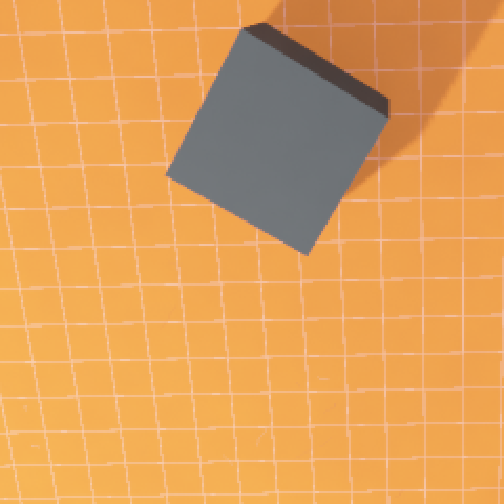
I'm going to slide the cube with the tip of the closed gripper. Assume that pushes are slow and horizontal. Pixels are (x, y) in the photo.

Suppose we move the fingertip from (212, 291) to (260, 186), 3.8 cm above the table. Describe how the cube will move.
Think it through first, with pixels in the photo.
In the photo, it goes mostly up.
The center of mass is at (285, 134). Projected to the push's height, it's at (281, 139).
The push's line passes through the center of mass.
Pushing up, through the center of mass, slides it with almost no turn.
Answer: It slides along with almost no turn.
